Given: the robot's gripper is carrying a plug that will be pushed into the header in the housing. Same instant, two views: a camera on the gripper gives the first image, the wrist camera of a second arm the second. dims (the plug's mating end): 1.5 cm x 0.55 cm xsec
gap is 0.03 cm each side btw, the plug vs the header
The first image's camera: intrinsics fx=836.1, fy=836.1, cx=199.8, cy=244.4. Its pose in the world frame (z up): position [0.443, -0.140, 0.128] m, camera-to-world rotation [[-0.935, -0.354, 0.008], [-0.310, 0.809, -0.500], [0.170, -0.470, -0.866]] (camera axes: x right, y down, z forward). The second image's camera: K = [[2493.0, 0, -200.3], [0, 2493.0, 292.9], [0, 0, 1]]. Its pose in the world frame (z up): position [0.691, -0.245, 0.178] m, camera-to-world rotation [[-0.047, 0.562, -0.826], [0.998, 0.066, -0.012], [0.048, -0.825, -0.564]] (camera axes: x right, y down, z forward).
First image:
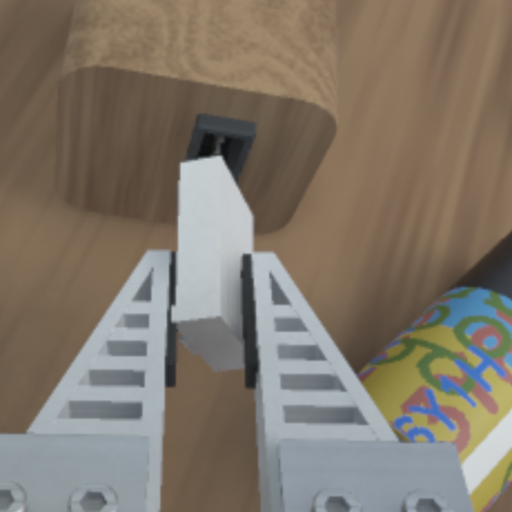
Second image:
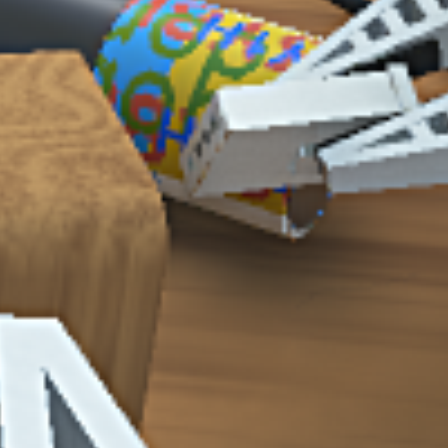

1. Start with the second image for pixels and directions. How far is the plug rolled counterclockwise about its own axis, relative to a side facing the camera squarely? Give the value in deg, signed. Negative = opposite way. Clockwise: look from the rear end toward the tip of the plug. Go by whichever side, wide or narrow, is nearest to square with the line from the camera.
-29
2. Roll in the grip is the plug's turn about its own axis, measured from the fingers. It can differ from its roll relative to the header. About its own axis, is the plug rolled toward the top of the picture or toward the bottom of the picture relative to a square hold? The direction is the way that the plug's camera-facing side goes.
down
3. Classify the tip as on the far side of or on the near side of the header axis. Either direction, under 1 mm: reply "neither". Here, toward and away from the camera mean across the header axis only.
near side
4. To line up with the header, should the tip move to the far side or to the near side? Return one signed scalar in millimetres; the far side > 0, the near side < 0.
5.4
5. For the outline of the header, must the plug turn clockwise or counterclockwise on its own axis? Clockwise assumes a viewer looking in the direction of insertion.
clockwise
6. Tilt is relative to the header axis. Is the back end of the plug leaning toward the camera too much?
No
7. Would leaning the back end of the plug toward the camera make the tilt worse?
No
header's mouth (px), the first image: (215, 166)
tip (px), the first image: (217, 188)
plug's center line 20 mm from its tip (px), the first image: (217, 323)
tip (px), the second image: (202, 144)
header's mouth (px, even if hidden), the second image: (109, 213)
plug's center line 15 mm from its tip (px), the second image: (323, 131)
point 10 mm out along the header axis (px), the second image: (191, 207)
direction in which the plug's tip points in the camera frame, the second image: [-0.97, 0.12, -0.23]
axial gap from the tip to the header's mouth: 9.8 mm
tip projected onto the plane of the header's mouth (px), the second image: (120, 149)
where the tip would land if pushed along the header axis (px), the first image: (222, 130)
